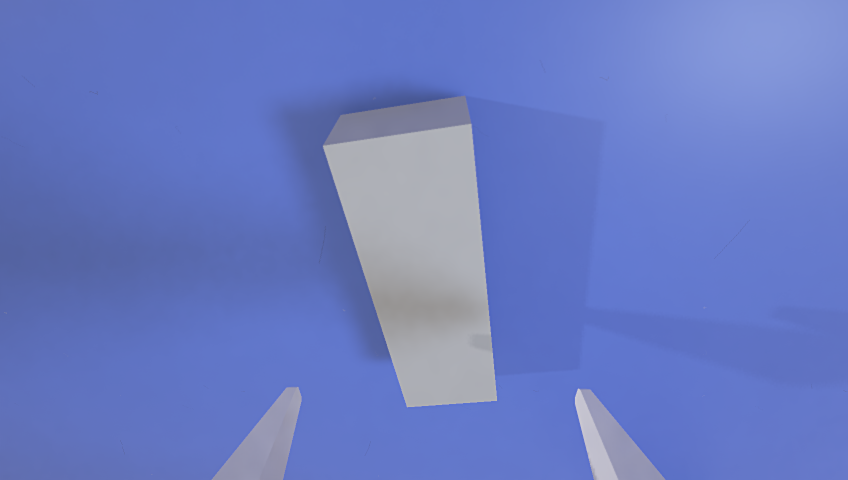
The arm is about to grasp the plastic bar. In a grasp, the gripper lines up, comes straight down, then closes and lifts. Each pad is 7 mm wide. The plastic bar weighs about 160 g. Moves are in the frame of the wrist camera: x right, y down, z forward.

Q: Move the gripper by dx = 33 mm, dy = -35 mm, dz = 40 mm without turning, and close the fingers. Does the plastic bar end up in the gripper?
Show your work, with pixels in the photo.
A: Open fingertips: [405, 274] and [618, 274]
Their height above the table: 9 mm
Way in: a finger hits the plastic bar at [402, 309].
Answer: No.
